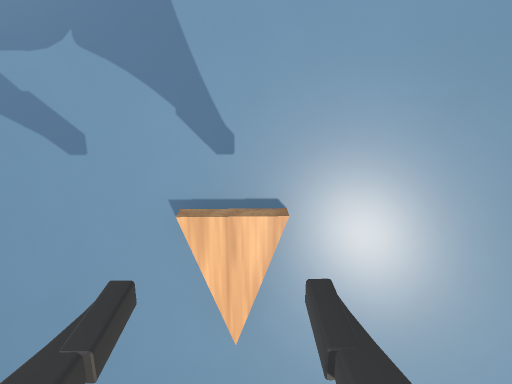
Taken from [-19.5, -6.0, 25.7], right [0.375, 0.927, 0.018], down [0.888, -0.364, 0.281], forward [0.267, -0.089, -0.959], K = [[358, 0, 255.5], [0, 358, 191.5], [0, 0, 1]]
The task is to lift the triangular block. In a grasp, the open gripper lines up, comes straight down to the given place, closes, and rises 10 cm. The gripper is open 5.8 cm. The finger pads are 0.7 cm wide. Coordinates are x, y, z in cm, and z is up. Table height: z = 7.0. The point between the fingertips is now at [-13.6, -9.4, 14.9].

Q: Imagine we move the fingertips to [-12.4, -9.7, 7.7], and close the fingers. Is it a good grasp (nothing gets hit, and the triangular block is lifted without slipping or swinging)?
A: Yes

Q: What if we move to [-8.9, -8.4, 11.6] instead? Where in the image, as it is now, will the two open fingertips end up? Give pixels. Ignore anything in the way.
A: [225, 328] and [350, 327]

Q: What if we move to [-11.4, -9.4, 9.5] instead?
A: [188, 270] and [304, 269]
